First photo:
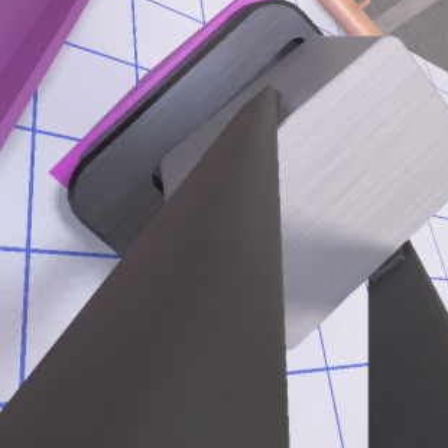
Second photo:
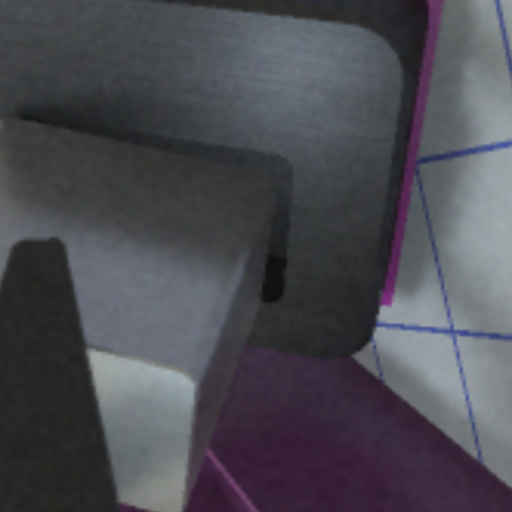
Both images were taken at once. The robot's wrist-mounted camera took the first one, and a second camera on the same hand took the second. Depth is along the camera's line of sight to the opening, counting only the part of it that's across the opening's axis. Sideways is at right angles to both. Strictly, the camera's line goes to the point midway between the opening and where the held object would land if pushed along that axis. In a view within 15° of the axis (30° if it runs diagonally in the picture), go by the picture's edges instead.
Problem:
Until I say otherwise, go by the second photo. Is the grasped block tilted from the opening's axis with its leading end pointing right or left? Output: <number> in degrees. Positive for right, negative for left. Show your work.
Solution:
Leading end at (132,218)
20 mm back along its center line: (97,279)
If it were straight, that would be at (98,279)
The difference has a component of 0.5 px left
At about 5.37 px/mm, that's 0.5 / 5.37 = 0.1 mm
Its back end leans asin(0.1 / 20) = 0° that way
So: 0
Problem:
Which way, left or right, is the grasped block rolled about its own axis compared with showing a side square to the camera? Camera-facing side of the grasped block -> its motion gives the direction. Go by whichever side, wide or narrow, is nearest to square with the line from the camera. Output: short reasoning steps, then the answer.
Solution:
Across its leading end, its midline runs from (4,188) to (265,250)
Square to the camera, that would run from (10,149) to (250,286)
So it's rolled about 21° left
So: Left
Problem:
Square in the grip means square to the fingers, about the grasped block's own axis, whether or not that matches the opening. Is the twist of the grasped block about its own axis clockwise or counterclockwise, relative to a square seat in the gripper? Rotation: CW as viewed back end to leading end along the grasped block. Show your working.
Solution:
Across its leading end, its midline runs from (4,188) to (265,250)
Square in the fingers, that would run from (5,196) to (266,241)
So it's rolled about 4° clockwise
So: Clockwise
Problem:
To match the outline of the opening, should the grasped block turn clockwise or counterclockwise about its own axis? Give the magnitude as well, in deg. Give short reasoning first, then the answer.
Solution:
Across its leading end, its midline runs from (4,188) to (265,250)
Matched to the opening, that would run from (5,196) to (266,241)
So it's rolled about 4° clockwise
So: 4° counterclockwise
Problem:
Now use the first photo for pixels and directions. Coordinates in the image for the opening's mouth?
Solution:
(270,148)
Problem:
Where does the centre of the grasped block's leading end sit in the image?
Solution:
(279,143)
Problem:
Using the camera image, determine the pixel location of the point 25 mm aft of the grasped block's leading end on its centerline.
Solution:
(302,161)
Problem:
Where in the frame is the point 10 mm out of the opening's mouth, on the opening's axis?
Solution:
(277,155)
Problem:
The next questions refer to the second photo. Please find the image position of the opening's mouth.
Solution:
(149,212)
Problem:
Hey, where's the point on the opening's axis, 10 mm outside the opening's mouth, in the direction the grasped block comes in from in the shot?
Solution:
(134,241)
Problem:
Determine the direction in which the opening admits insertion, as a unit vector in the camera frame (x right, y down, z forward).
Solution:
[0.28, -0.63, 0.73]
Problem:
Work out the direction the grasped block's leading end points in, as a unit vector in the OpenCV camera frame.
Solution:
[0.29, -0.63, 0.73]
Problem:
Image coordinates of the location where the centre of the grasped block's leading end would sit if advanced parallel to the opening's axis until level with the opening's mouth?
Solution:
(136,210)
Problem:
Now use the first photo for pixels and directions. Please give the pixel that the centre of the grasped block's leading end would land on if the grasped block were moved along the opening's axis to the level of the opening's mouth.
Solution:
(277,141)
